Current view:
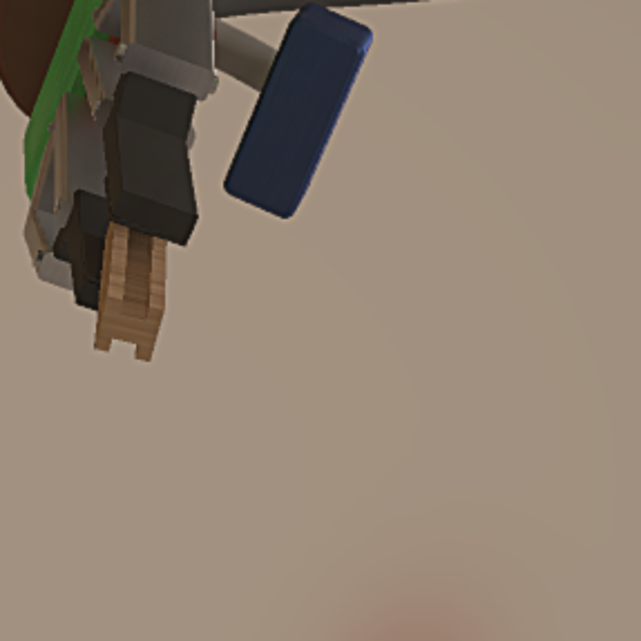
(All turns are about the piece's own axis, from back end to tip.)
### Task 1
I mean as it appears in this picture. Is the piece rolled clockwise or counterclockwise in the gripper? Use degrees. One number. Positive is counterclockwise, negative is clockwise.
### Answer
+7
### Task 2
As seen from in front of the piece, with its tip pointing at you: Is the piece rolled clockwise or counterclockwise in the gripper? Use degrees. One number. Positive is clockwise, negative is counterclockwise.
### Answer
-7
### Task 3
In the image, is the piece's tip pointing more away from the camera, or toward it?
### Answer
toward
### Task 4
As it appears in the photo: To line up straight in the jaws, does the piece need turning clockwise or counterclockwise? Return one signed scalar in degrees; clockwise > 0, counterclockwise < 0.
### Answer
+7
